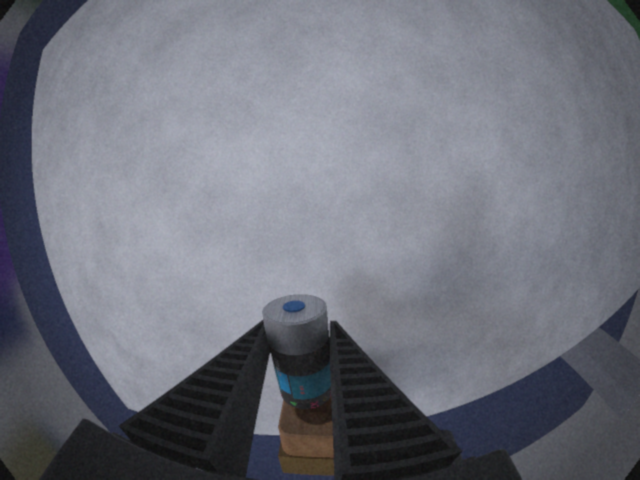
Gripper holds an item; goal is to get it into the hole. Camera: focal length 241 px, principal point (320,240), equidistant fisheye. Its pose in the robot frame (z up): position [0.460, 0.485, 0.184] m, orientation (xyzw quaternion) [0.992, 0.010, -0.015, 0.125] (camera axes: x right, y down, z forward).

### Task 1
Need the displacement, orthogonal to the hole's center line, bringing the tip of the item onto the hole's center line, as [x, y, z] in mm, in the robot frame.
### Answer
[6.4, 0.0, -9.8]

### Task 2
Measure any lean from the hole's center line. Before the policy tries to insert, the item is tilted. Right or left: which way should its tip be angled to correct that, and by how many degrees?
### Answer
Left, 5 degrees

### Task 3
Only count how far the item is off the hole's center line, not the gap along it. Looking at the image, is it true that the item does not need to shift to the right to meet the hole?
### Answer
No

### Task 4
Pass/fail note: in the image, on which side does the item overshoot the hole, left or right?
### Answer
Left

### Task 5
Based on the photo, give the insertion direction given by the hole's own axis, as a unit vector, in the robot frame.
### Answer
[0.00, -1.00, 0.00]

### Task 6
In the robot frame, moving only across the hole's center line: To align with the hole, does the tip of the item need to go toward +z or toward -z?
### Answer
-z

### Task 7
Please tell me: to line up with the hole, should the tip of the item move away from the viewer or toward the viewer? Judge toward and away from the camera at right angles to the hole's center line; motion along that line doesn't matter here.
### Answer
away

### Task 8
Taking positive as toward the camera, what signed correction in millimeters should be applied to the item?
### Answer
-9.4 mm

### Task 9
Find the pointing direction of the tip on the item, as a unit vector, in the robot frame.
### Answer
[0.10, -0.99, 0.04]

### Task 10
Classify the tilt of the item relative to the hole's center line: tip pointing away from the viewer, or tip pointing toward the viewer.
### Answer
toward

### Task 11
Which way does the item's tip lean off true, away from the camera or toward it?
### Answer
Toward

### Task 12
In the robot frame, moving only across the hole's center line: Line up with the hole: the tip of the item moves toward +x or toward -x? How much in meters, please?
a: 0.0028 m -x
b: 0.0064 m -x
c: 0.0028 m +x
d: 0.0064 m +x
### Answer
d
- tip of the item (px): (306,389)
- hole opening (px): (317,405)
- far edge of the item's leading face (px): (307,372)
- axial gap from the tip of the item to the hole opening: 0.0302 m
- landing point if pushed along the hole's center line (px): (307,415)
